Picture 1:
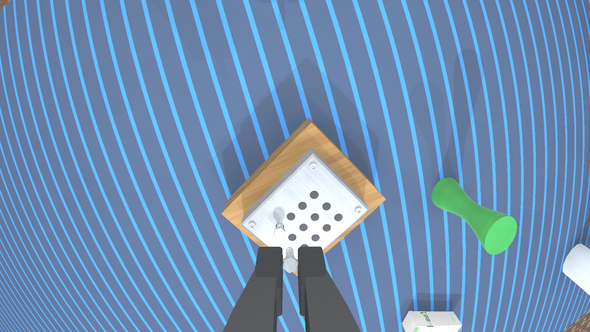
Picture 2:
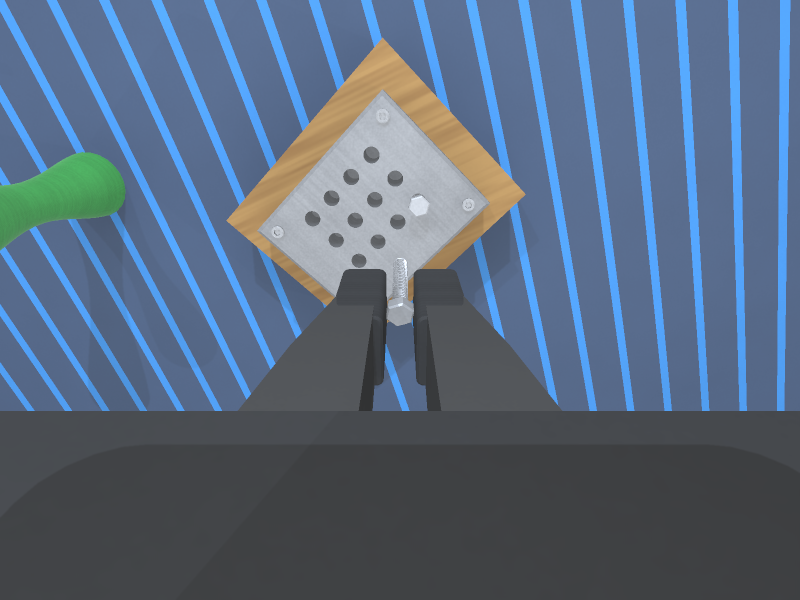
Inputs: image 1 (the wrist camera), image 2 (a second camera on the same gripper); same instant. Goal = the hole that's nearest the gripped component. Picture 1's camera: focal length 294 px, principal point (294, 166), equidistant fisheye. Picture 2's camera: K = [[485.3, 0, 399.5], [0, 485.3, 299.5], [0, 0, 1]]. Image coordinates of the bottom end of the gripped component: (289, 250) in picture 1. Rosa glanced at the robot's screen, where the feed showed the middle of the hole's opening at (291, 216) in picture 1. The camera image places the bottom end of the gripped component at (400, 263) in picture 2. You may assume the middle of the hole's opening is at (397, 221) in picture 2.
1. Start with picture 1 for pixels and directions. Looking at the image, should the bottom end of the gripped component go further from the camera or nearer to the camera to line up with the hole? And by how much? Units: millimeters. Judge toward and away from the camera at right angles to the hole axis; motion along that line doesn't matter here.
1.2 mm further
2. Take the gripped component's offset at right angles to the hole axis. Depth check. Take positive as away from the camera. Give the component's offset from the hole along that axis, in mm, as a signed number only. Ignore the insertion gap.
-1.2
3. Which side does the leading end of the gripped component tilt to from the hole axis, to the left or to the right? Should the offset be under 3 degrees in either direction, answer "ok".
ok
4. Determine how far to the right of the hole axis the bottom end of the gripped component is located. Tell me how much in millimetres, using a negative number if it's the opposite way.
-0.9
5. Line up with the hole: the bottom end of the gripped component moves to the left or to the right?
Right
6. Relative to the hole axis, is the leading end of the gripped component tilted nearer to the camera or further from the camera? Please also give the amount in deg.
15 degrees further
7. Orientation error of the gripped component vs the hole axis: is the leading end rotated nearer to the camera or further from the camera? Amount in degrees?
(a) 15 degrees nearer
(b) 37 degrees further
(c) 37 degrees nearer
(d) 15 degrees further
d
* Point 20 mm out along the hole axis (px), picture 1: (291, 231)
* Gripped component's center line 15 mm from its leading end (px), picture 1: (290, 260)
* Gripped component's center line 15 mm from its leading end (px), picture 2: (400, 297)
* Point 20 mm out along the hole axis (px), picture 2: (397, 237)
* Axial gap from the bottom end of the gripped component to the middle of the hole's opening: 41.5 mm
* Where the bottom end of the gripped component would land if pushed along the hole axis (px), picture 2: (400, 225)
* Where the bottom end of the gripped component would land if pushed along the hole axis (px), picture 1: (289, 214)
